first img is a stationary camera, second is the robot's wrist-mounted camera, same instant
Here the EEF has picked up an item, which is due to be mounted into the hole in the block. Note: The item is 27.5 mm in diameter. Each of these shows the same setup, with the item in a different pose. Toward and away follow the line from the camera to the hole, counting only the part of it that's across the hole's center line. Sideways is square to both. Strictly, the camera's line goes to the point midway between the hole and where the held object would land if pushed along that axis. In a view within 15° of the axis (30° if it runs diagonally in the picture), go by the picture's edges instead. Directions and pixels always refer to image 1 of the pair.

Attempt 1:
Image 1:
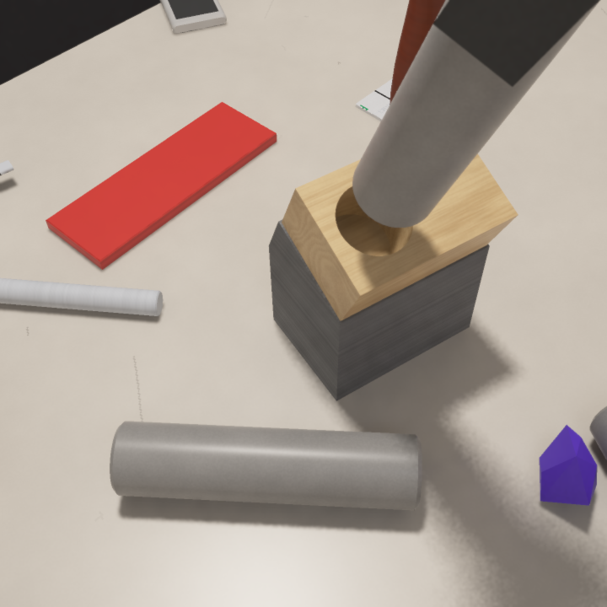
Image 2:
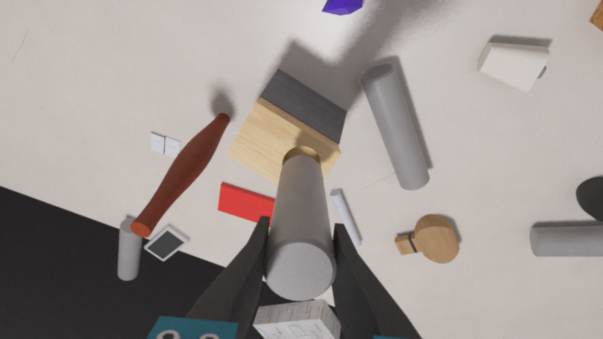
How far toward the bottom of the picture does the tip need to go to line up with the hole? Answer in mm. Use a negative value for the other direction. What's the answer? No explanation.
0
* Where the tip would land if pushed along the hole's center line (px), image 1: (374, 218)
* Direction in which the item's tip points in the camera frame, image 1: [-0.19, 0.32, 0.93]

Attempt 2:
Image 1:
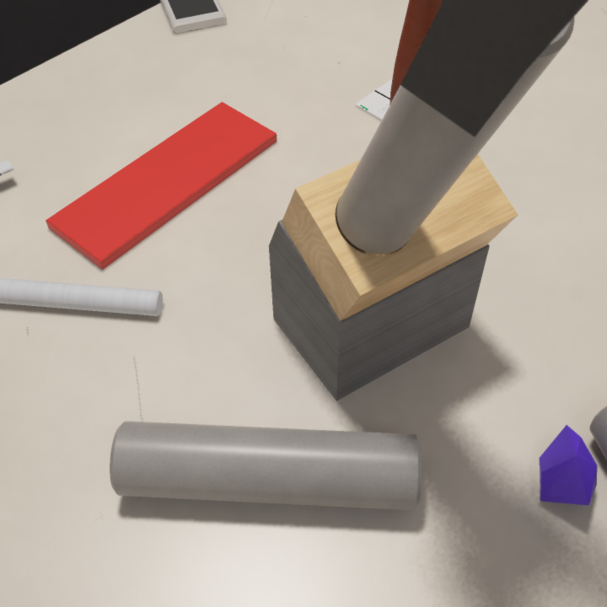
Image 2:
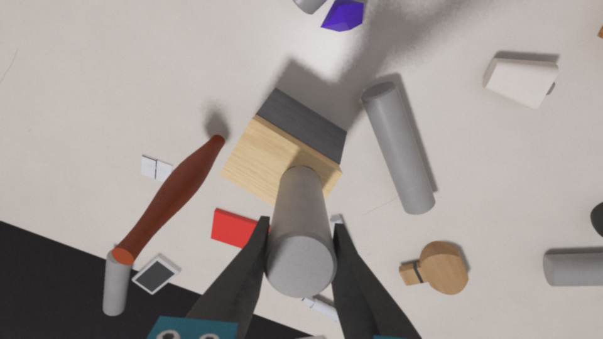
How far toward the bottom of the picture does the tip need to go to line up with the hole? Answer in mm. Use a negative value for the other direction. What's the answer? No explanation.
0
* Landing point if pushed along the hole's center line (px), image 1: (374, 218)
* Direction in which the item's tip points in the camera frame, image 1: [-0.19, 0.32, 0.93]

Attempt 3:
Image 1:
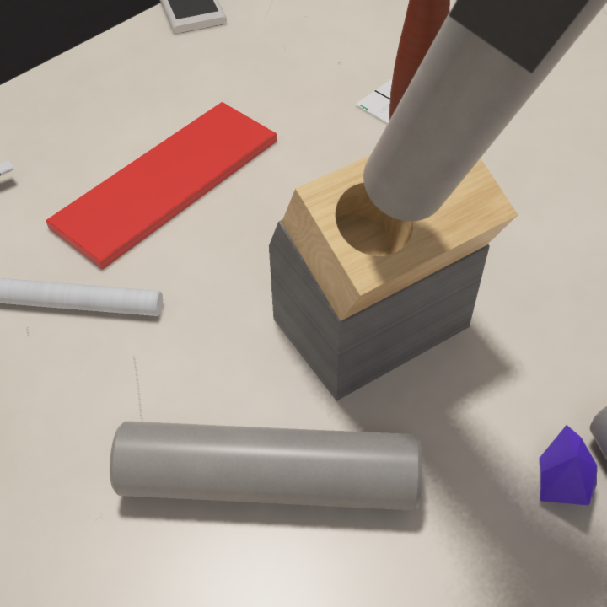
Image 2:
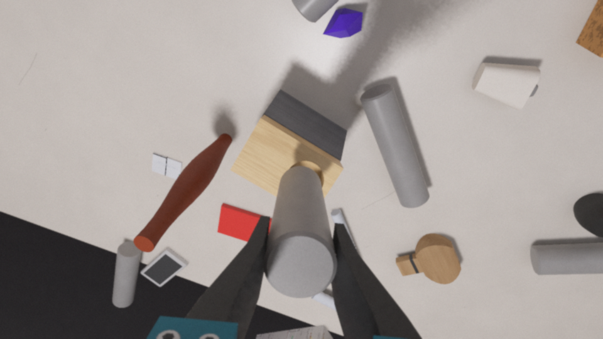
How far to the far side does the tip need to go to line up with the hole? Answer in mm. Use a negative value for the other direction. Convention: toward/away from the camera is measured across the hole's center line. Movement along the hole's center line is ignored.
-3
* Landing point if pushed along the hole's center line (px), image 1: (383, 213)
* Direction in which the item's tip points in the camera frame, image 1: [-0.20, 0.33, 0.92]

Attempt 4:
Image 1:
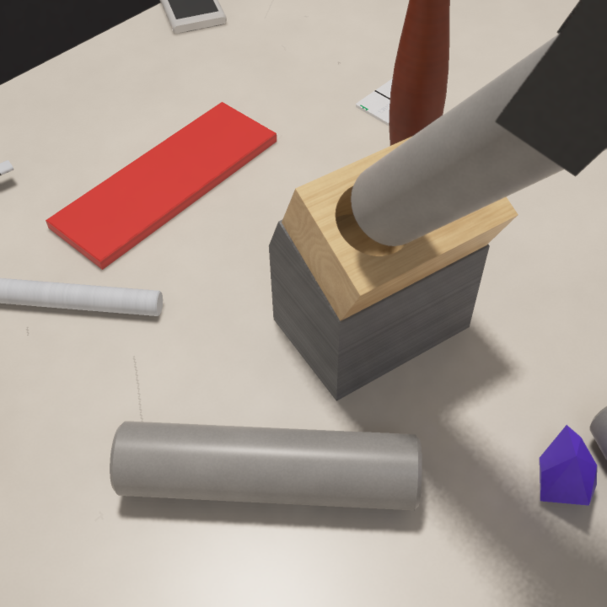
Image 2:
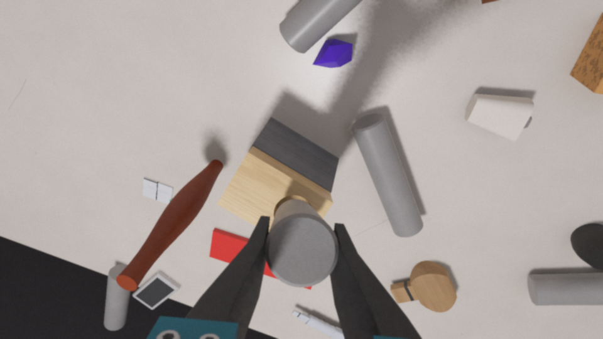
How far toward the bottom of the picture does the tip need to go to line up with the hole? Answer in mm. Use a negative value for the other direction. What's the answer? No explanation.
-2
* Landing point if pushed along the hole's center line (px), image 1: (375, 223)
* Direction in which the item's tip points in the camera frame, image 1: [-0.38, 0.17, 0.91]

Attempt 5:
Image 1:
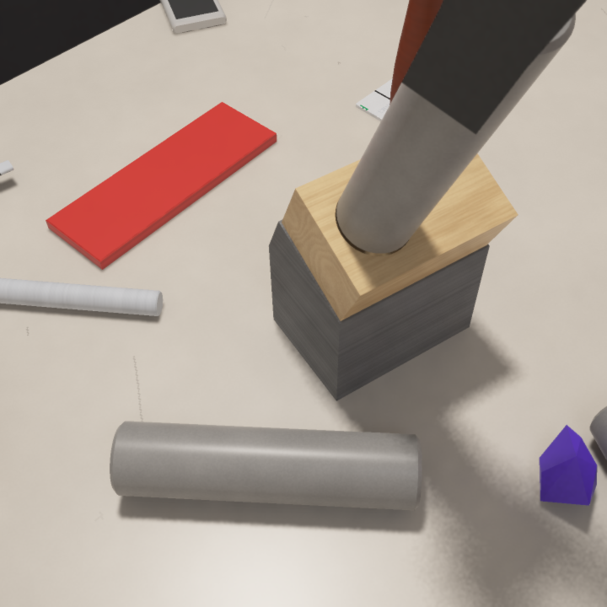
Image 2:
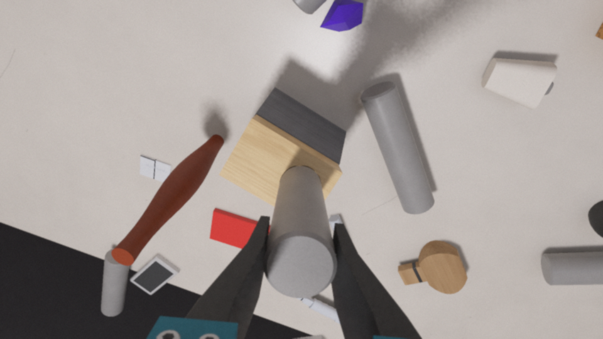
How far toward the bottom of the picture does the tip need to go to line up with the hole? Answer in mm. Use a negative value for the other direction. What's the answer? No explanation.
0
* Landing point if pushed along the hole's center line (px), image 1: (374, 218)
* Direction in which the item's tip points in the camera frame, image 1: [-0.20, 0.33, 0.92]
